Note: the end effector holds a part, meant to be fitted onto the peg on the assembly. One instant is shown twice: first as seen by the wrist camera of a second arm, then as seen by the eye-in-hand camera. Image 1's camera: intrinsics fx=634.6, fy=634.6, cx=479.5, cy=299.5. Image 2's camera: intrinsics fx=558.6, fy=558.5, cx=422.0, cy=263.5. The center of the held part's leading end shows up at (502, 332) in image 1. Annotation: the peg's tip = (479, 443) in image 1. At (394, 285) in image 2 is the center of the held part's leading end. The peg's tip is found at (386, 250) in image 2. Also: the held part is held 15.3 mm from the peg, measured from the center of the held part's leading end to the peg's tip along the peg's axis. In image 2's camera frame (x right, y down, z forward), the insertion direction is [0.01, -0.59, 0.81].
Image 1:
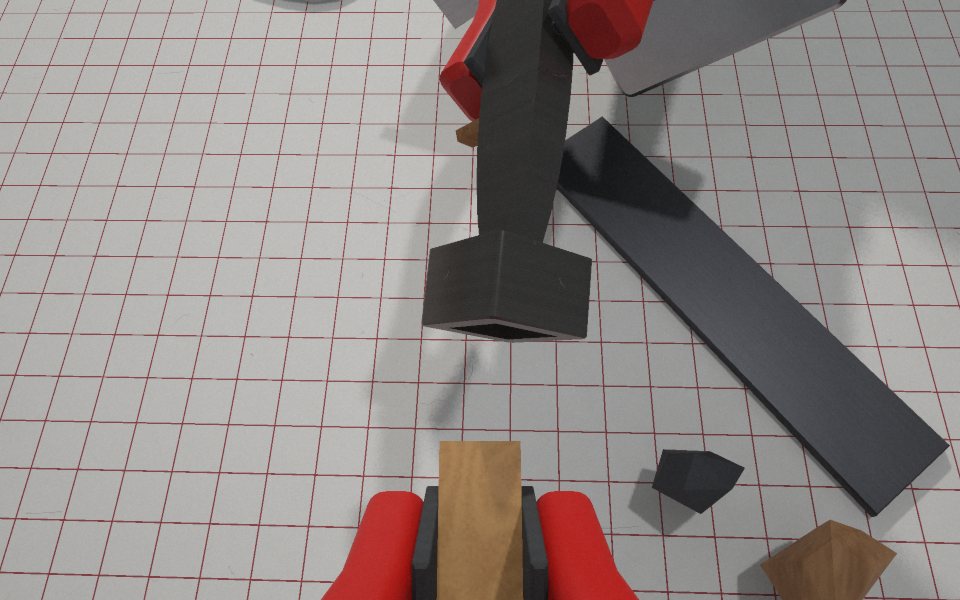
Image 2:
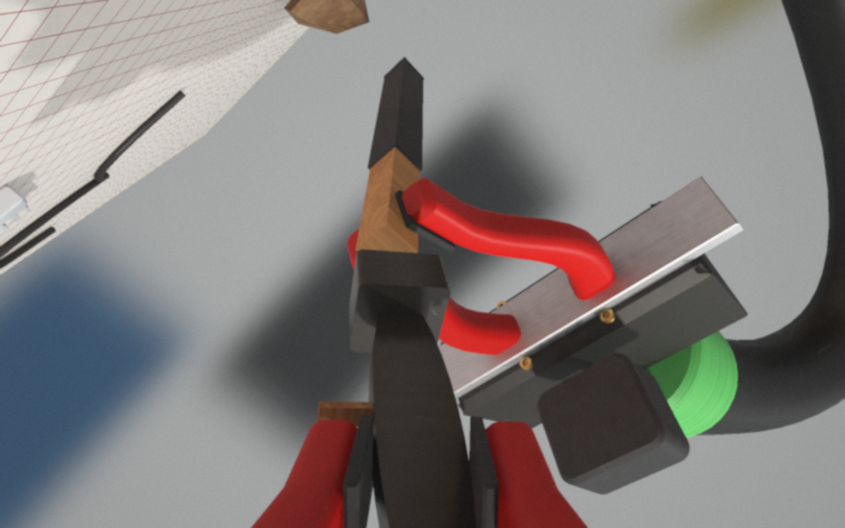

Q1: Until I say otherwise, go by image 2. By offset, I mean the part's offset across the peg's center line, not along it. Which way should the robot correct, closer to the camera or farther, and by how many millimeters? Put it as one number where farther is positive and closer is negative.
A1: +2 mm

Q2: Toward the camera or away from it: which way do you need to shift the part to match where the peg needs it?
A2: Away

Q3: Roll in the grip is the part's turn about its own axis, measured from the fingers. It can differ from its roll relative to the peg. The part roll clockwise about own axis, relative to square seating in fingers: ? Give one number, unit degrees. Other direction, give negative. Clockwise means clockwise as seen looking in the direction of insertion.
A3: 10

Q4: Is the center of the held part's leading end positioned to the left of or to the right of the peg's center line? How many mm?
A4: 2 mm right

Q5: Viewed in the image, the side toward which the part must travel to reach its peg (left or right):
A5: Left
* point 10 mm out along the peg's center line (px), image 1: (479, 369)
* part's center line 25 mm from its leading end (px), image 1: (517, 165)
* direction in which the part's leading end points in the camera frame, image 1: [-0.10, 0.98, -0.18]
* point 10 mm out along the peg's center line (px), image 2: (384, 277)
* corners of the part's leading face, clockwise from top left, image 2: (356, 247), (442, 254), (427, 318), (348, 314)
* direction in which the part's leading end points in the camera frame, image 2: [-0.13, -0.59, 0.80]
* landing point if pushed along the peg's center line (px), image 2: (397, 244)
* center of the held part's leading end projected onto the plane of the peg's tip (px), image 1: (503, 443)

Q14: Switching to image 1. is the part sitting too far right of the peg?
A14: yes

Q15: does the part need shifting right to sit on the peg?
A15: no
